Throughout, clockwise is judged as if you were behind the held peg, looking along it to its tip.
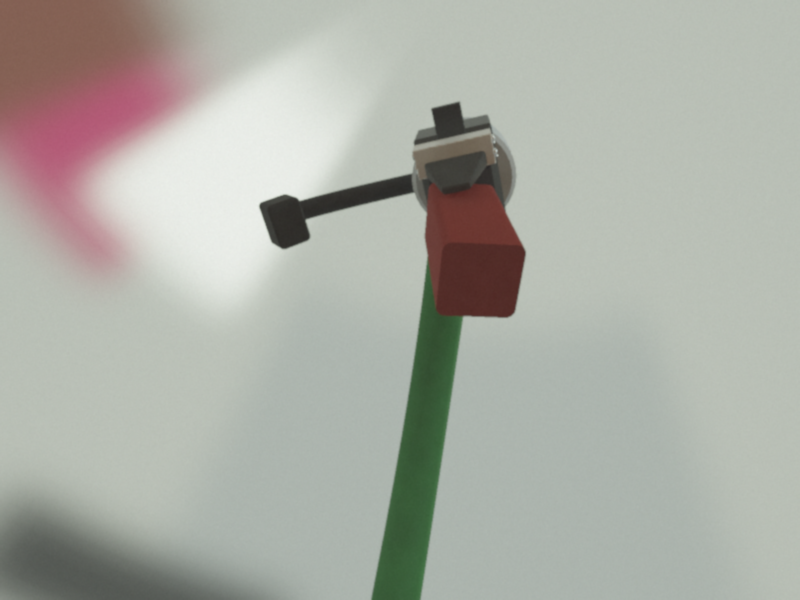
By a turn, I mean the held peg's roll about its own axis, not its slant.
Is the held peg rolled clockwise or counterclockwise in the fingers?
Counterclockwise
